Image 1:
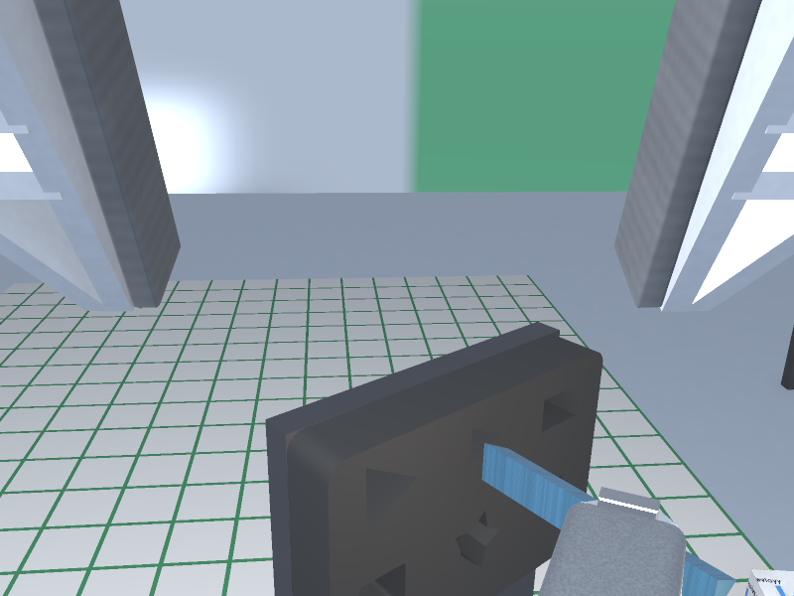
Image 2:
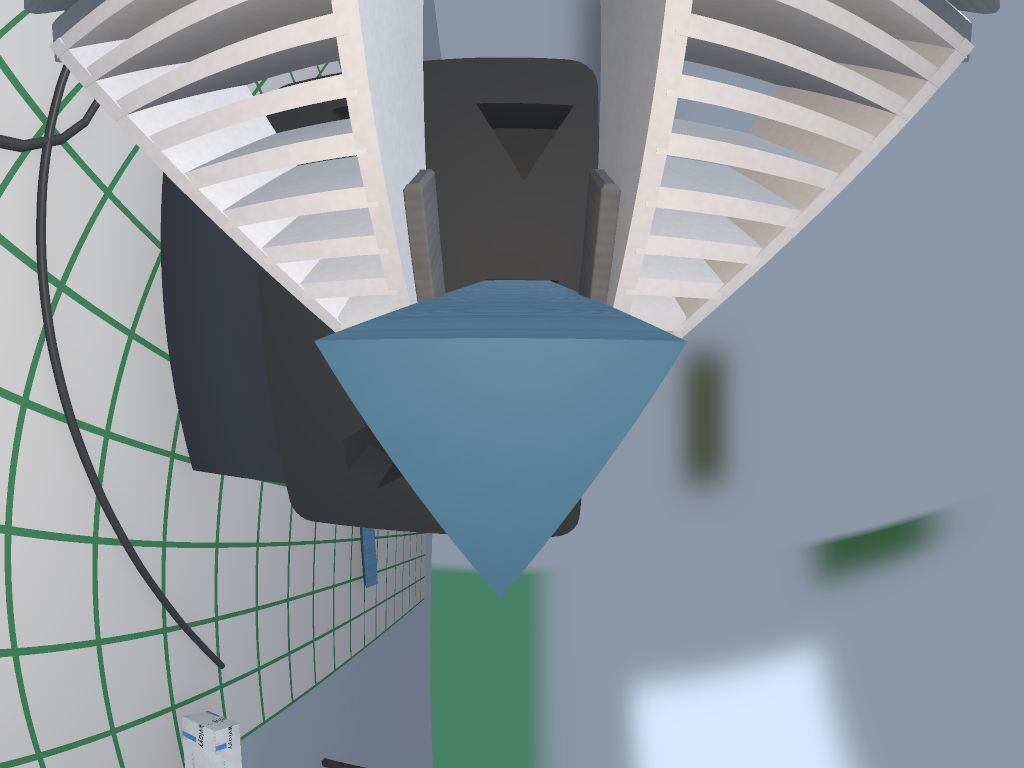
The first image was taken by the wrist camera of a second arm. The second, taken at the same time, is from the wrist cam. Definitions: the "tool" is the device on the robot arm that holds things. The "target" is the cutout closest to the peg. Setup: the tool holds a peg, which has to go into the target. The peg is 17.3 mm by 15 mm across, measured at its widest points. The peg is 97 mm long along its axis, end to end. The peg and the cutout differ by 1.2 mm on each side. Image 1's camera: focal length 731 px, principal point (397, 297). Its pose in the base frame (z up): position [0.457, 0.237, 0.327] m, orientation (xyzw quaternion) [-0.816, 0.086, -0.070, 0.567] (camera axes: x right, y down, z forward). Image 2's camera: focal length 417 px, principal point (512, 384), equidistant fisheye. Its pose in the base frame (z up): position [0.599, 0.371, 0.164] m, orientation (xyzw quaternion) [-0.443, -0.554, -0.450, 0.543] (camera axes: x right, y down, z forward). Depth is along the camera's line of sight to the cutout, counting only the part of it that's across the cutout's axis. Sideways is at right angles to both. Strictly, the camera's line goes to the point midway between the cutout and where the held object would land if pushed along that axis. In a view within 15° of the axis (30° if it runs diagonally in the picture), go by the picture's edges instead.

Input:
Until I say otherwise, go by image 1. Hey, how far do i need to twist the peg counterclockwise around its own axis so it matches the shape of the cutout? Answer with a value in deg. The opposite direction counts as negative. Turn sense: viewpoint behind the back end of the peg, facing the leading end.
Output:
-1

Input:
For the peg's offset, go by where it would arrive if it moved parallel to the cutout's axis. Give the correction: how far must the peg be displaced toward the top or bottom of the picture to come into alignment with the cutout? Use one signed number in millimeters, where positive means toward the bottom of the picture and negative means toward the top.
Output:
-1.7 mm

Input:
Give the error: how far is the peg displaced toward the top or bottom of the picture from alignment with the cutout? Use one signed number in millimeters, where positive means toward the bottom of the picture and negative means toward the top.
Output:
+1.7 mm

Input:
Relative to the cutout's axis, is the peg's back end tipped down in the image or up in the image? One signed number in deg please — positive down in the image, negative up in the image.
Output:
1

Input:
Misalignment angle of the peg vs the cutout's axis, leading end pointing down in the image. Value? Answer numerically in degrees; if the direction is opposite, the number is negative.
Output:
-1

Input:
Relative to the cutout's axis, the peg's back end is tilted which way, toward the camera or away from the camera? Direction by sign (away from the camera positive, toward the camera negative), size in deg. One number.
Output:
0
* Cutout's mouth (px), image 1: (481, 446)
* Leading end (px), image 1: (491, 457)
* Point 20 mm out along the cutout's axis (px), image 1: (518, 467)
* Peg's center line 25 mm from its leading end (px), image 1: (540, 486)
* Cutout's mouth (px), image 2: (522, 300)
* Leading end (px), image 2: (517, 298)
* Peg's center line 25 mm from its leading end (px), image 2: (516, 306)
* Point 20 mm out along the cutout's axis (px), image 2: (523, 306)
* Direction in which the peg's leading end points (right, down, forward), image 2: [0.02, -0.27, 0.96]
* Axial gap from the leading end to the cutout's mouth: 6.7 mm
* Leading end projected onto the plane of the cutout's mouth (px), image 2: (517, 296)
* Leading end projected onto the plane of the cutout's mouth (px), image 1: (479, 450)

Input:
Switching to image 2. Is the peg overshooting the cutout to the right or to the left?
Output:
left
